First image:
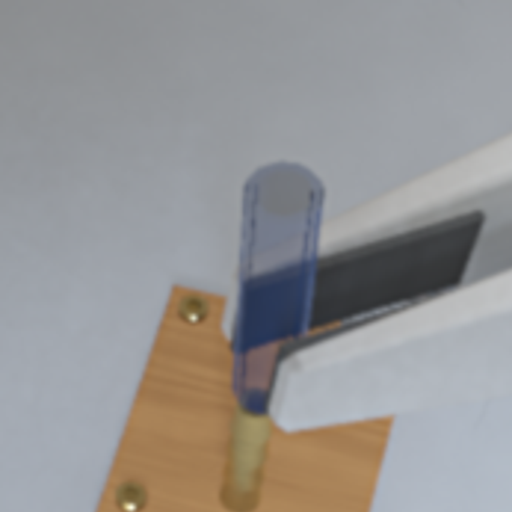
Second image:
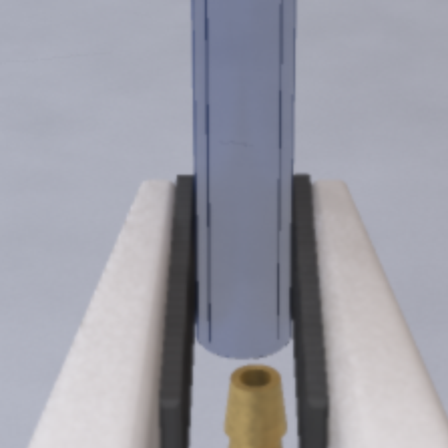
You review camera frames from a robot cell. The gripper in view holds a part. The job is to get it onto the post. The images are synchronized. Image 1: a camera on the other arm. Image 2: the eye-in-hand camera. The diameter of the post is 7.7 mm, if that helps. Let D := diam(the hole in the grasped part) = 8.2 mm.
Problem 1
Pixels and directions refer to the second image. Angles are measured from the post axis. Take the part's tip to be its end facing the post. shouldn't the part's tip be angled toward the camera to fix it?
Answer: no

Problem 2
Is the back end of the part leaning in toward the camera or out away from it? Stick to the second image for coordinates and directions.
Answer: away
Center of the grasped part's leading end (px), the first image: [265, 386]
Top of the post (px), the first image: [255, 402]
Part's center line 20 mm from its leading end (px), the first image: [272, 312]
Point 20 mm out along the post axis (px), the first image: [268, 328]
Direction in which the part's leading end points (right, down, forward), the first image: [0.06, 0.44, 0.90]
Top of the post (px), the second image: [255, 377]
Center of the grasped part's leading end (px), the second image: [243, 337]
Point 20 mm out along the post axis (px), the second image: [256, 228]
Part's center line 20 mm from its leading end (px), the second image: [243, 178]
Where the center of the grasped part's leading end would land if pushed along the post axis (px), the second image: [243, 380]
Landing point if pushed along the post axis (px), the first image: [262, 407]
